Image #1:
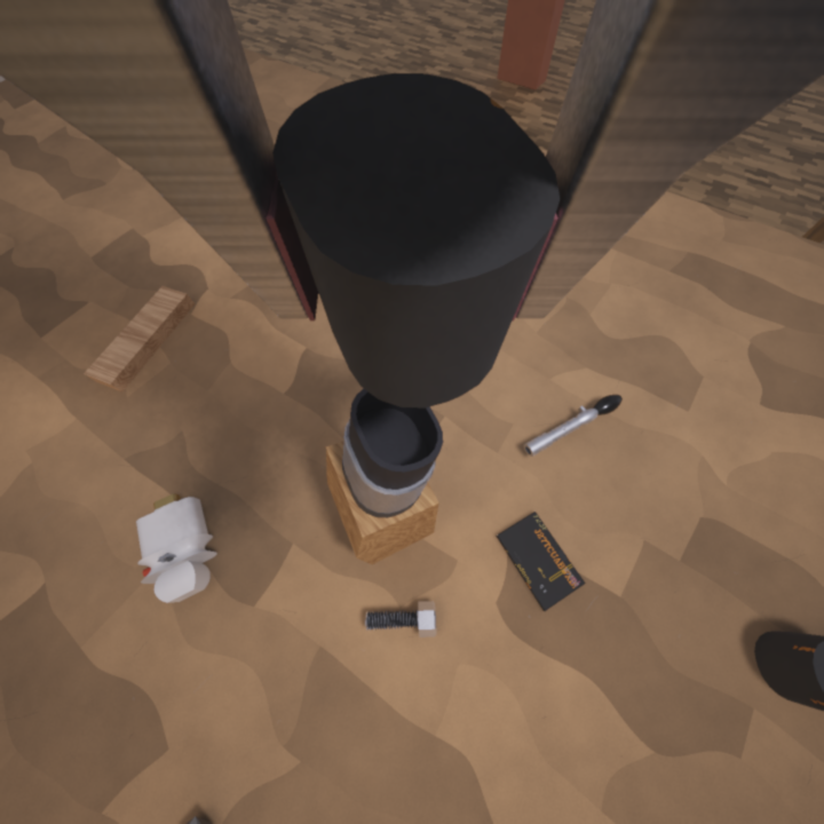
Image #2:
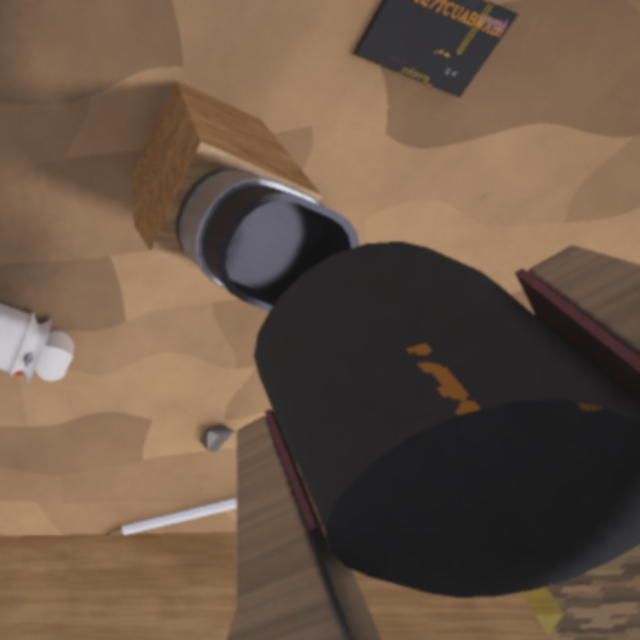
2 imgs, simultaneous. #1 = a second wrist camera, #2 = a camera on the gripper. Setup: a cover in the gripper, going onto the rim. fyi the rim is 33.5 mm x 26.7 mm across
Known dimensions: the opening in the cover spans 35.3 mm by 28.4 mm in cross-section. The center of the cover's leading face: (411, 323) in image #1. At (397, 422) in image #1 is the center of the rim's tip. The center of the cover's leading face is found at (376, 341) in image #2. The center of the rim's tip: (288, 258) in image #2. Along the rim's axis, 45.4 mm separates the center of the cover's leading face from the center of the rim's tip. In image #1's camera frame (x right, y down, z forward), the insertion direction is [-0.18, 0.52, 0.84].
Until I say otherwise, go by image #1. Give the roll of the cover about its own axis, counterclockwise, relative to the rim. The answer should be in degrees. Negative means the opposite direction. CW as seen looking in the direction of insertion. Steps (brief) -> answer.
Across its leading end, its midline runs from (341, 351) to (478, 297)
Matched to the rim, that would run from (341, 352) to (478, 297)
So it's rolled about 0°
Answer: 0
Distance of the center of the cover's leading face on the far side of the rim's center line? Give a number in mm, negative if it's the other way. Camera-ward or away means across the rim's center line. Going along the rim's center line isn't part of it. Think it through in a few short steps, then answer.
Image #1: leading end at (411, 323), rim at (397, 422)
Image #2: leading end at (376, 341), rim at (288, 258)
Let g be the gap along the axis, d the offset away from image #1's camera, and s the offset to the right in image #1
s ≈ -3.1 mm
In image #1 it looks 21.5 mm out along the axis: 0.51 g + 0.86 d + 0.02 s = 21.5
In image #2 it looks 19.5 mm out along the axis: 0.43 g - 0.79 d + 0.45 s = 19.5
Solving: g = 45.3 mm, d = -1.8 mm
Answer: -1.8
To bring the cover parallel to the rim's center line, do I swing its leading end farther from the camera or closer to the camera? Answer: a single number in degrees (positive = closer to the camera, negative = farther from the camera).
+12
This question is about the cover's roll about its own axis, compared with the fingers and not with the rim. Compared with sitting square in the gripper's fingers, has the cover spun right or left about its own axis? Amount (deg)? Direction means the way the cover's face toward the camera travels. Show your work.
Across its leading end, its midline runs from (341, 351) to (478, 297)
Square in the fingers, that would run from (336, 323) to (487, 323)
So it's rolled about 25° right
Answer: right, 25°
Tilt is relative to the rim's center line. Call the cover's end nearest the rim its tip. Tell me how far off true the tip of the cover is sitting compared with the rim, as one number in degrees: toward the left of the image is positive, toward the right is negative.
-8°
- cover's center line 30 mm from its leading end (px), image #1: (411, 196)
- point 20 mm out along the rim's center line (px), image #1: (407, 387)
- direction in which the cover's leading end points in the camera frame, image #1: [0.00, 0.37, 0.93]
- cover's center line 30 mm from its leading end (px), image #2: (478, 483)
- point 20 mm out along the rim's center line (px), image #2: (324, 281)
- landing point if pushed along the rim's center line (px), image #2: (279, 271)
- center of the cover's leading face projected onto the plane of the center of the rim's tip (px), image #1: (386, 425)
